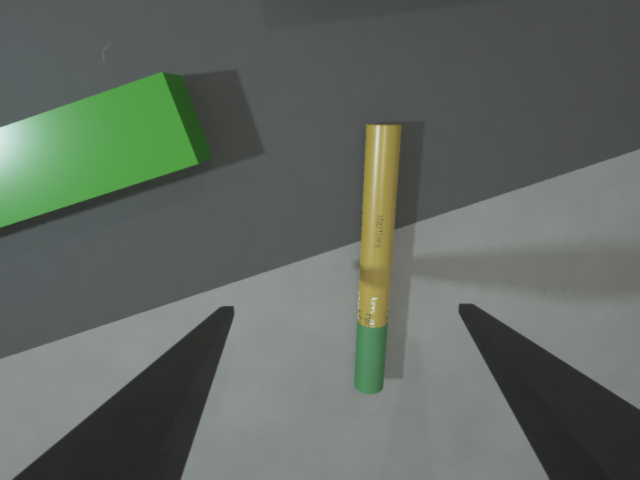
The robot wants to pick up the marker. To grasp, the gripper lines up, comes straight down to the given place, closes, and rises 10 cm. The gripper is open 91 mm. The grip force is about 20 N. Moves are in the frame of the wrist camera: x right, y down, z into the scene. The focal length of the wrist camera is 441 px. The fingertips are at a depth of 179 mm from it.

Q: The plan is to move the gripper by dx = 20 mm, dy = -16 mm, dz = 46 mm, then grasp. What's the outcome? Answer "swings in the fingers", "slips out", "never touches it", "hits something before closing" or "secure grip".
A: secure grip

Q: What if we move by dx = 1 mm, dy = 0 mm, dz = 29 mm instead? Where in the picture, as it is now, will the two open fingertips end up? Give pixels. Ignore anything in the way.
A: [247, 300] and [440, 298]

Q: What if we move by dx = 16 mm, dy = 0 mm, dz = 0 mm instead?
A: [273, 310] and [497, 307]
